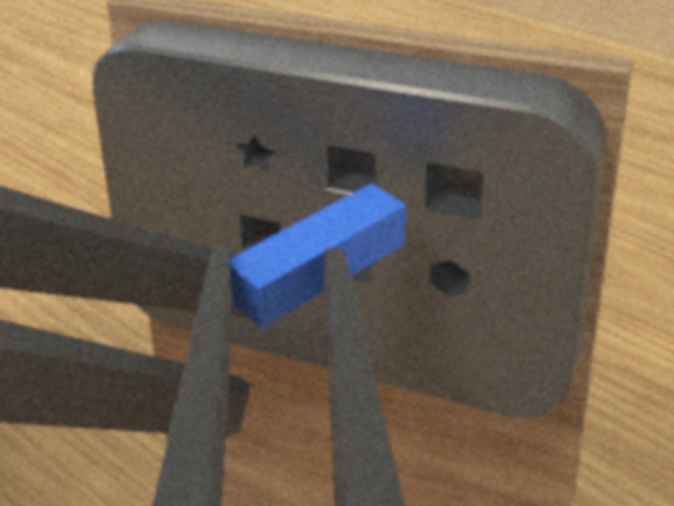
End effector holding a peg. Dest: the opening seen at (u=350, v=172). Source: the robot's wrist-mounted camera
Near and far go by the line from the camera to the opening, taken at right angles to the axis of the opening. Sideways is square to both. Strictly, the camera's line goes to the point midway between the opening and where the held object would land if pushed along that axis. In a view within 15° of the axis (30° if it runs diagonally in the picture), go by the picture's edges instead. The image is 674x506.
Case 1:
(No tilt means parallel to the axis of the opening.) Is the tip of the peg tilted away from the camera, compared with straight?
No

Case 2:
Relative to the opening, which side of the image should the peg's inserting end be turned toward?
Left

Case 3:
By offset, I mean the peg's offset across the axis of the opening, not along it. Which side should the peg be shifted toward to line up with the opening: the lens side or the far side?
the far side

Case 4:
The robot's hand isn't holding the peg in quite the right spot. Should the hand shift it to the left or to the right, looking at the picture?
It should shift it to the left.

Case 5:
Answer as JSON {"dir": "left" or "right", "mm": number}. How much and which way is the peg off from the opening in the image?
{"dir": "right", "mm": 8}

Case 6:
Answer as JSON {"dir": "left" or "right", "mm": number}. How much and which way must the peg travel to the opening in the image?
{"dir": "left", "mm": 8}
